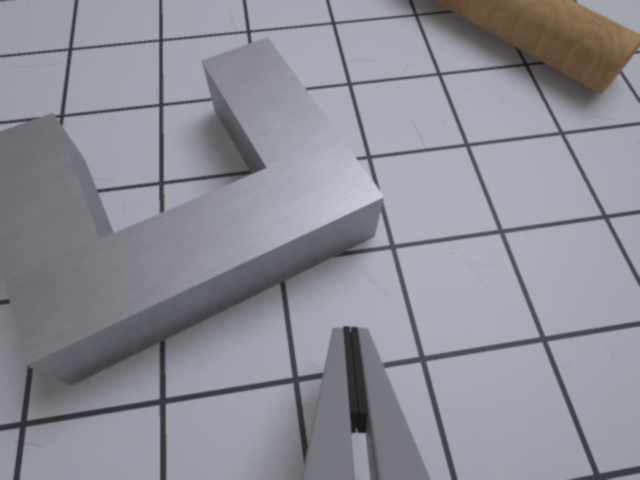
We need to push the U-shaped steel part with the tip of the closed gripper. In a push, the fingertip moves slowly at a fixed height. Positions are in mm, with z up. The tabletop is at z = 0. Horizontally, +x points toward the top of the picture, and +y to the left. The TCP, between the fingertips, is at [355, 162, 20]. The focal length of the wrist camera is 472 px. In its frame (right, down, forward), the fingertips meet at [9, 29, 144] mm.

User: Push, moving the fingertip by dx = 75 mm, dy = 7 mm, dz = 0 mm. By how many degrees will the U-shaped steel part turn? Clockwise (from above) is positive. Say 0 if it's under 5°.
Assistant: -24
